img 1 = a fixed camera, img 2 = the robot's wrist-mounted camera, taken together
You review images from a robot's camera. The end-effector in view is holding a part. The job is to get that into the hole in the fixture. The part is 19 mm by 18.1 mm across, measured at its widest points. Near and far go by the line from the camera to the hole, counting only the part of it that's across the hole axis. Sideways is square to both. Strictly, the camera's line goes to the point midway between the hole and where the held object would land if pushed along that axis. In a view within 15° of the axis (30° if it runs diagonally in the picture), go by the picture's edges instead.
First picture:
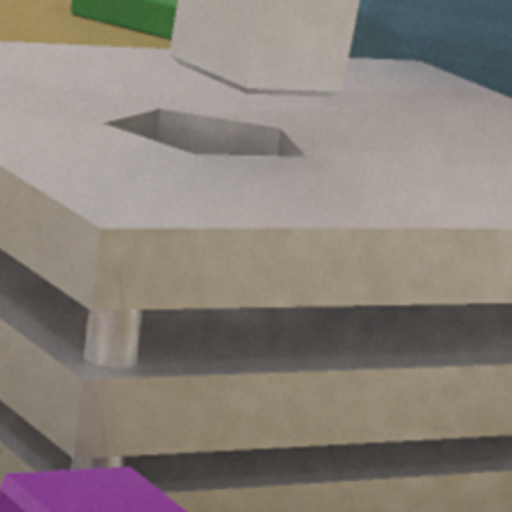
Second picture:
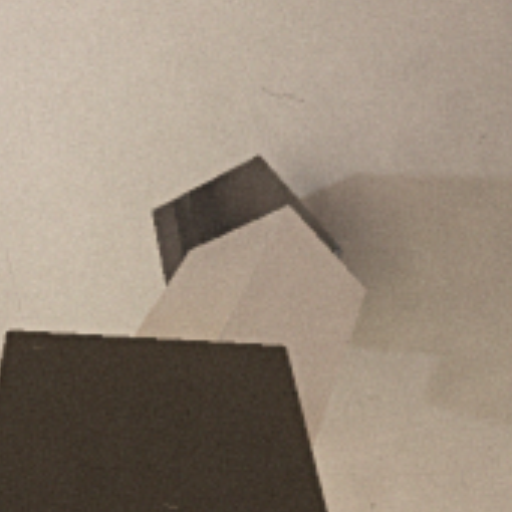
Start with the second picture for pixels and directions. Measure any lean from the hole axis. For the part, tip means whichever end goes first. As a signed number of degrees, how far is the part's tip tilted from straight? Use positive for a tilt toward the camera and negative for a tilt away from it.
+5°
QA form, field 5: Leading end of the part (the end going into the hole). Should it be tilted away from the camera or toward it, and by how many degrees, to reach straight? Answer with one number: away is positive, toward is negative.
5°
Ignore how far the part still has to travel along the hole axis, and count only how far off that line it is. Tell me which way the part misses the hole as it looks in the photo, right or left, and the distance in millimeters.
Right, 4.8 millimeters
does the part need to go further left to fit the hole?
yes
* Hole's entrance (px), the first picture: x=209, y=133
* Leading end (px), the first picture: x=257, y=74
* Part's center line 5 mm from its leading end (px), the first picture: x=265, y=29
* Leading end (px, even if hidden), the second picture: x=273, y=293
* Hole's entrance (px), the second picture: x=240, y=262
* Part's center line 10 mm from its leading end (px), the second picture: x=251, y=339
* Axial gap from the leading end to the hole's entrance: 6.7 mm
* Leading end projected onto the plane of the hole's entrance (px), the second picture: x=285, y=270
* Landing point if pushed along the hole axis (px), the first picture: x=249, y=134
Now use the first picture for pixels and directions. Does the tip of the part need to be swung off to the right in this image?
Yes.
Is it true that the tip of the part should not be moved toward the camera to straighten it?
No
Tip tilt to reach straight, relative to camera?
5° toward the camera.
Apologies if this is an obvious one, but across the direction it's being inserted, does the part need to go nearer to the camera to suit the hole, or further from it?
nearer
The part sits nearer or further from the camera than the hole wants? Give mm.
Further, 2.8 mm.
